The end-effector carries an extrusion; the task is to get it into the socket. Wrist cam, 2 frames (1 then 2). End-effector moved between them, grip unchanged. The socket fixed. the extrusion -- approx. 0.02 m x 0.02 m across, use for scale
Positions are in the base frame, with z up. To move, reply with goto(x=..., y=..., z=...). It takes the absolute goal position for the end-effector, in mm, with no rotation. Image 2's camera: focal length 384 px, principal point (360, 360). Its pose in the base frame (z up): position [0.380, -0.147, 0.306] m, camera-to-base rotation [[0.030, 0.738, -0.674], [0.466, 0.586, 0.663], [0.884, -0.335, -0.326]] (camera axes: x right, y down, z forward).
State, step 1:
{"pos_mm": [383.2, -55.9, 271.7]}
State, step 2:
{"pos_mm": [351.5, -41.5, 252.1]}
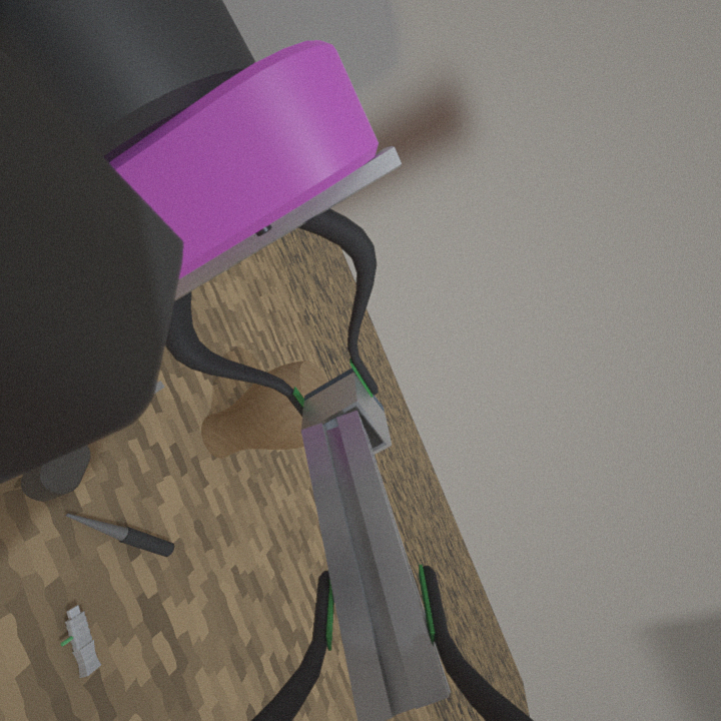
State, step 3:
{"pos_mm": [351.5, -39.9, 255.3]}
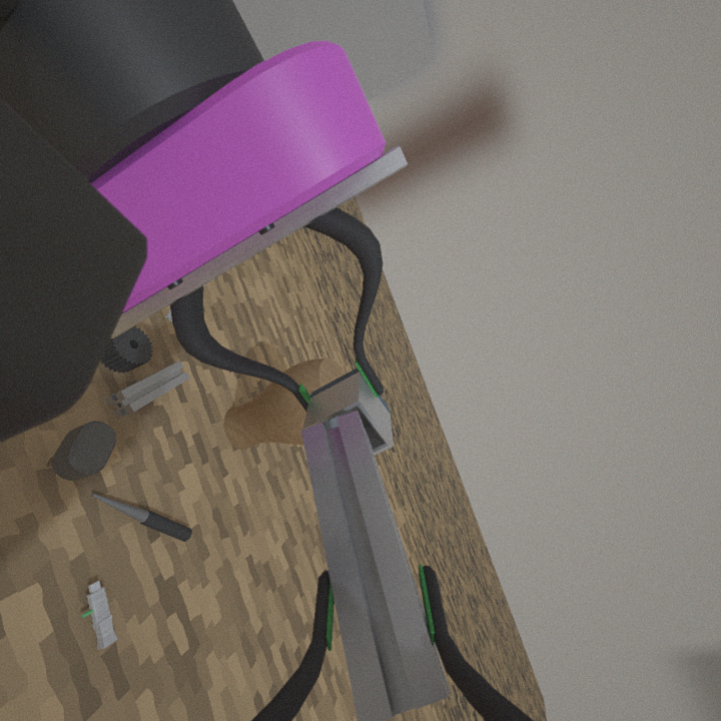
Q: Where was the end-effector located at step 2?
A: [351.5, -41.5, 252.1]

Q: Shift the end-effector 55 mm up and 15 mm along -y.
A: goto(x=351.5, y=-54.9, z=310.3)
